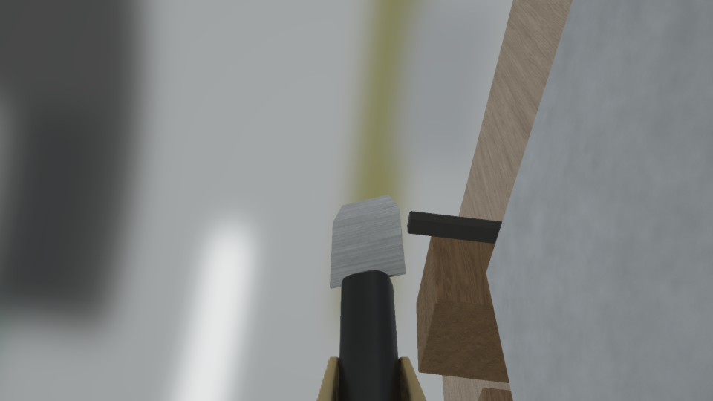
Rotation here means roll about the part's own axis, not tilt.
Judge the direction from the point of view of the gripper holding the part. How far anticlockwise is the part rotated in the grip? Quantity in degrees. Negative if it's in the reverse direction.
+18
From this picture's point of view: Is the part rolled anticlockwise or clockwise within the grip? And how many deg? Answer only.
anticlockwise, 18°
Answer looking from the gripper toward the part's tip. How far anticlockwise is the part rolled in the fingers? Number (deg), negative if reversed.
+18
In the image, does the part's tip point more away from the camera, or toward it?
away
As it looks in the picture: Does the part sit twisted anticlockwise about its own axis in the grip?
yes
